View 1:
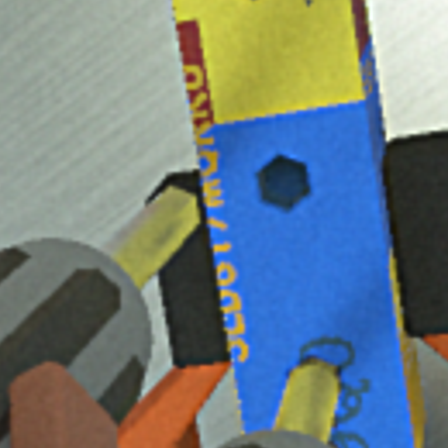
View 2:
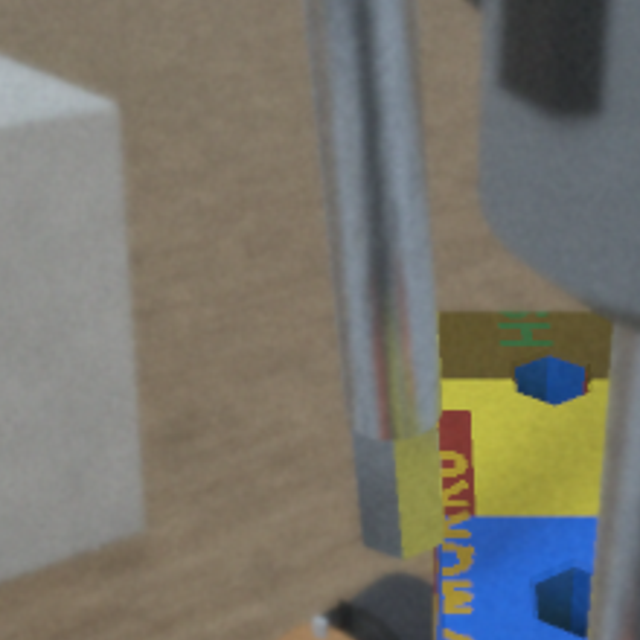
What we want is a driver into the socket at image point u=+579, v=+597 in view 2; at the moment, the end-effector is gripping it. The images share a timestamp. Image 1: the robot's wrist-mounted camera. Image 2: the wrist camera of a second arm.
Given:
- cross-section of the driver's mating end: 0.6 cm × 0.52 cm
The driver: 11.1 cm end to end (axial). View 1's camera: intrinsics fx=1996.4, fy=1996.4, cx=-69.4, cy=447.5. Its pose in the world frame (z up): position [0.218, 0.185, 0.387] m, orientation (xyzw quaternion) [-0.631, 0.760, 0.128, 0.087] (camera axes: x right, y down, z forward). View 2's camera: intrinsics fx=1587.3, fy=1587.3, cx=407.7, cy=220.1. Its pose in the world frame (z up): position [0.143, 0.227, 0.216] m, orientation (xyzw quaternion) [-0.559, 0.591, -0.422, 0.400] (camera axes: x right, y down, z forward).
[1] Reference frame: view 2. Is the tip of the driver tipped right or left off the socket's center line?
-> Right
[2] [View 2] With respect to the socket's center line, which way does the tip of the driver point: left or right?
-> Right
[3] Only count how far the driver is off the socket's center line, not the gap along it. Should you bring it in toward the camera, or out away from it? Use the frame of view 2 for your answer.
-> Out away from it
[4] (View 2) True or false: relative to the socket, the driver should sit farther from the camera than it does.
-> True
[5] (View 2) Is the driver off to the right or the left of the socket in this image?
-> The left
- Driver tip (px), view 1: [175, 211]
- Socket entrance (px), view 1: [283, 182]
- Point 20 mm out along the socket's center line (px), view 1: [265, 218]
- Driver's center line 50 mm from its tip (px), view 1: [63, 326]
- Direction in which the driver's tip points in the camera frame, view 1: [0.31, -0.31, 0.90]
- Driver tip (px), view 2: [403, 532]
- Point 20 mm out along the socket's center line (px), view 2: [598, 353]
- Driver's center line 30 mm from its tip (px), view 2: [369, 117]
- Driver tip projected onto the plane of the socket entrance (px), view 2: [403, 601]
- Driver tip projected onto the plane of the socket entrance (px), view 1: [182, 201]
